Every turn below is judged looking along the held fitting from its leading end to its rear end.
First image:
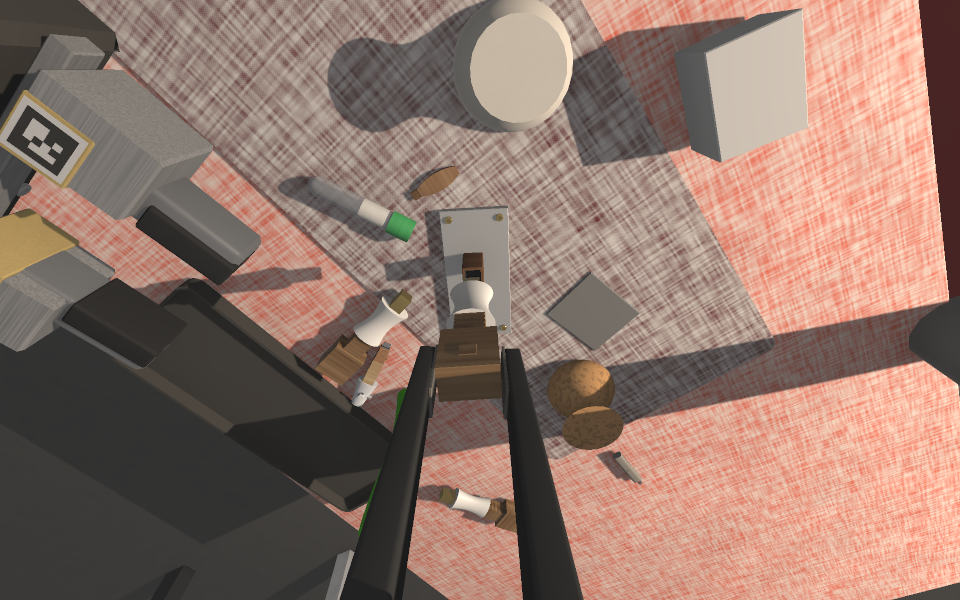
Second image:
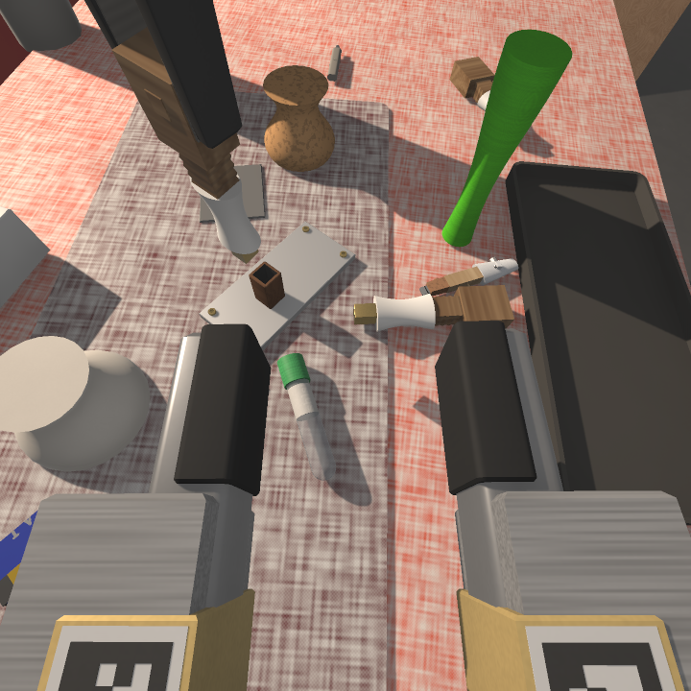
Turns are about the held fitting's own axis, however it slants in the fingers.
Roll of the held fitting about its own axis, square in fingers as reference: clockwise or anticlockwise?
Clockwise
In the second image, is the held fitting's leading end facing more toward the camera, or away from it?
Away
